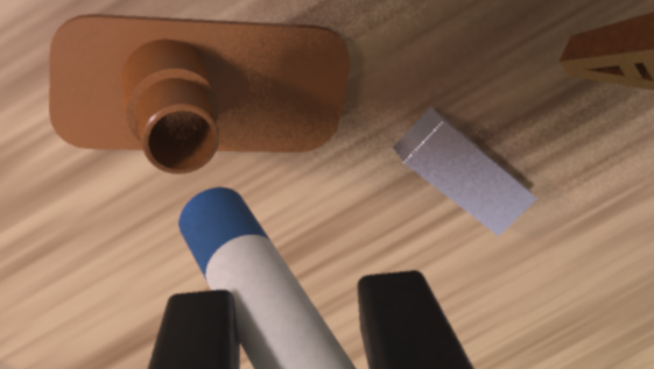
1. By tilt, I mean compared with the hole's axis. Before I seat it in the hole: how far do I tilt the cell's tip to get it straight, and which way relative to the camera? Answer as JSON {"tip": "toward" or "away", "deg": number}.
{"tip": "away", "deg": 8}

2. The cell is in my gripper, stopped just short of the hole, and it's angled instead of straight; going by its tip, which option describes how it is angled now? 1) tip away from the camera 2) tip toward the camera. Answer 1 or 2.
2

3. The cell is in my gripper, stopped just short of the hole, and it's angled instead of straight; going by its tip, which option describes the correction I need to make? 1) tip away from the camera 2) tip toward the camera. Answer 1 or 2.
1

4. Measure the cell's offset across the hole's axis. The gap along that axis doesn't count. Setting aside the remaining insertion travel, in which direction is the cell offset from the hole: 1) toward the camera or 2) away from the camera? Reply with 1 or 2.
1

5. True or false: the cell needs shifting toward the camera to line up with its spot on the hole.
False

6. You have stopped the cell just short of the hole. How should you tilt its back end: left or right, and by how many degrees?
Left, 9°
